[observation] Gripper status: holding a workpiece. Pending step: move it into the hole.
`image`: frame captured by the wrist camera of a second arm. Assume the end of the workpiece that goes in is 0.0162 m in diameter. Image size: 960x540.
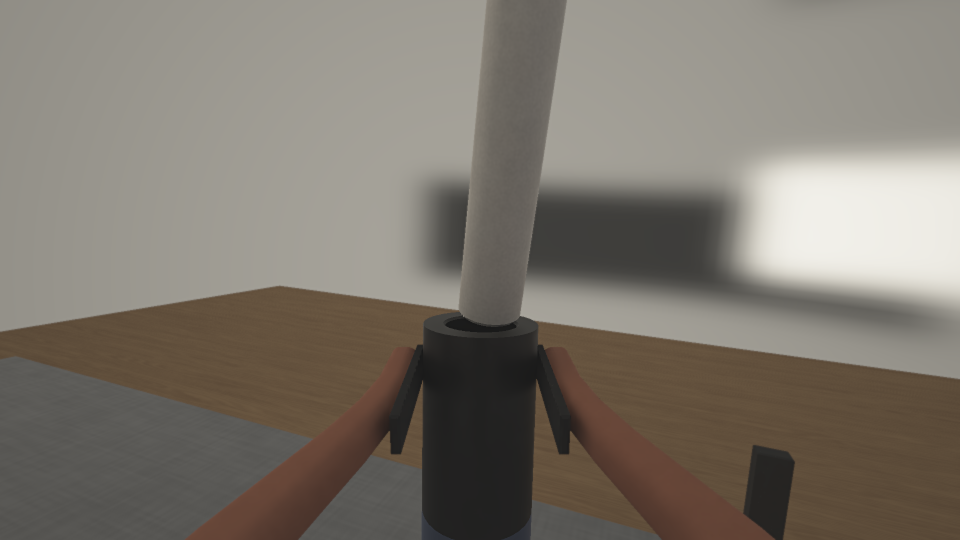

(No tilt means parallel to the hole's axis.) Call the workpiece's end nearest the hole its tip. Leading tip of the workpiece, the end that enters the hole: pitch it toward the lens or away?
Toward the lens
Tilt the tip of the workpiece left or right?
Right
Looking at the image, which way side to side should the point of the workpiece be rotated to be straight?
Right
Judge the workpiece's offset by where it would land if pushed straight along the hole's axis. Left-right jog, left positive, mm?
2.0 mm
